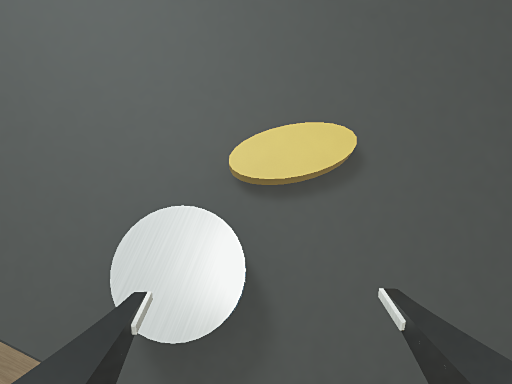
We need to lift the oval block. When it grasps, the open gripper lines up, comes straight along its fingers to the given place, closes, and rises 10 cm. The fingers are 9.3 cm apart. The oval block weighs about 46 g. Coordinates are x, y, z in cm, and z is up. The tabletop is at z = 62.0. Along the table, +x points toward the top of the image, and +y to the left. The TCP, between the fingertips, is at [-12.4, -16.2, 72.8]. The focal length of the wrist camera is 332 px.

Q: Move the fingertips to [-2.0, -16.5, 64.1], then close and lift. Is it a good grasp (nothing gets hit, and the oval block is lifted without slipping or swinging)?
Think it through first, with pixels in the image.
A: Open fingertips: [201, 154] and [323, 153]
Their height above the table: 2.1 cm
Way in: clear.
Between the pads: nothing. They close 0.7 cm short of it.
Answer: No.

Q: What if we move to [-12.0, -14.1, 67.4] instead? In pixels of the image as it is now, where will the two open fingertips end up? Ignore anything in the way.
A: [142, 289] and [306, 286]

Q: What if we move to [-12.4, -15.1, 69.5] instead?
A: [149, 296] and [333, 294]
